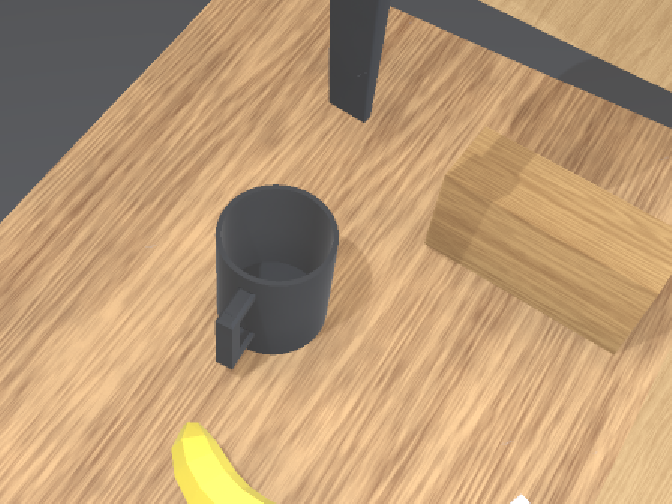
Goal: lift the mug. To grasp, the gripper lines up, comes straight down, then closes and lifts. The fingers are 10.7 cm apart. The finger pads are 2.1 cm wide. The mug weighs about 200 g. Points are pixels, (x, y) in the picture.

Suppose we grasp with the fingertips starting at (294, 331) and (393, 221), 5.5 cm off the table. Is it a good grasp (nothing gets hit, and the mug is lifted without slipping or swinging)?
No.
